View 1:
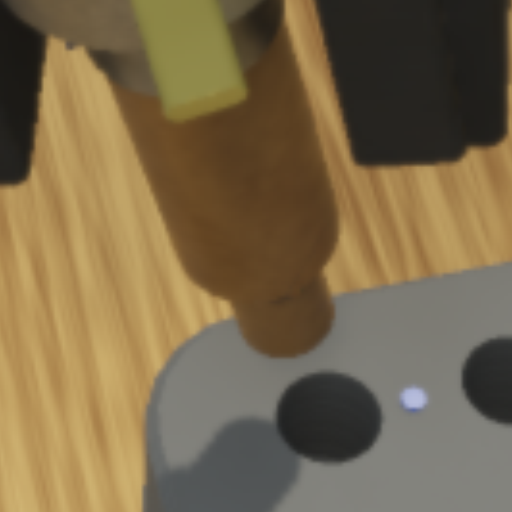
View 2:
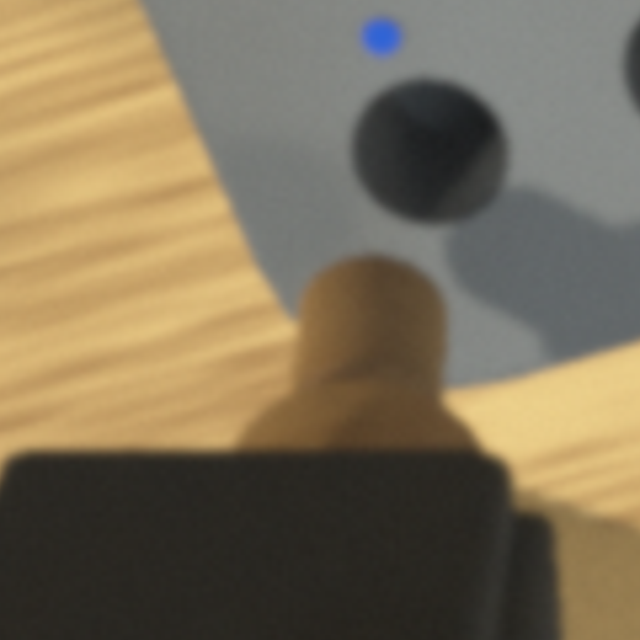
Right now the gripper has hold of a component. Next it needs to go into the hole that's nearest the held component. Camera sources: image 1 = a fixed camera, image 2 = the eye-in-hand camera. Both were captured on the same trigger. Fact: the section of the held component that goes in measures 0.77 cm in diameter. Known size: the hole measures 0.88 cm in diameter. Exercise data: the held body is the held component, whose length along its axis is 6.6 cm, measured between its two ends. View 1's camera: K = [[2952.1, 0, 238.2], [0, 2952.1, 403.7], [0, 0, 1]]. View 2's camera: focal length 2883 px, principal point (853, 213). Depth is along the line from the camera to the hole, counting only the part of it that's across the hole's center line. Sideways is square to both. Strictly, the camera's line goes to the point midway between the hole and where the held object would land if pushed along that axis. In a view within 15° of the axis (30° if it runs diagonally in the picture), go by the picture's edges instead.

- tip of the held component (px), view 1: (287, 317)
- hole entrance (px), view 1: (329, 417)
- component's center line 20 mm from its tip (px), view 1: (242, 187)
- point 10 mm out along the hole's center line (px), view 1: (337, 353)
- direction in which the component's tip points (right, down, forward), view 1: [0.18, 0.45, 0.88]
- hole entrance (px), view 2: (430, 152)
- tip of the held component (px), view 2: (373, 311)
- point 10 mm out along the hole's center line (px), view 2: (406, 222)
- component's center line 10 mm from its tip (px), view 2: (364, 432)
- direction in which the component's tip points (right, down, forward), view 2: [-0.09, -0.56, 0.82]
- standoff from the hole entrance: 12.0 mm
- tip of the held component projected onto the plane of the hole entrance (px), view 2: (404, 222)
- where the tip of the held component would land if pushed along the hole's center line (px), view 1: (279, 396)
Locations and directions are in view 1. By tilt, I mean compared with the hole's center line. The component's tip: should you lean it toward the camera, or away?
toward
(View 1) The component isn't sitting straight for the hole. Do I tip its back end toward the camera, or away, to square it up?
Away
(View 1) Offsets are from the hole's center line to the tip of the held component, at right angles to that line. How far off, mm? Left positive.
4.2 mm
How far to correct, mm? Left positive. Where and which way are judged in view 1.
-4.2 mm
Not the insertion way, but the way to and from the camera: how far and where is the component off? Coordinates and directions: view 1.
1.5 mm too far from the camera
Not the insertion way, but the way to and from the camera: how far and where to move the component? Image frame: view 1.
1.5 mm closer to the camera
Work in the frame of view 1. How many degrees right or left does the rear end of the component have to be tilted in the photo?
11.8° right.
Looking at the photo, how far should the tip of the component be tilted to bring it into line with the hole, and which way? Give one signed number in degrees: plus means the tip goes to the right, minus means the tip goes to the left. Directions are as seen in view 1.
-11.8°
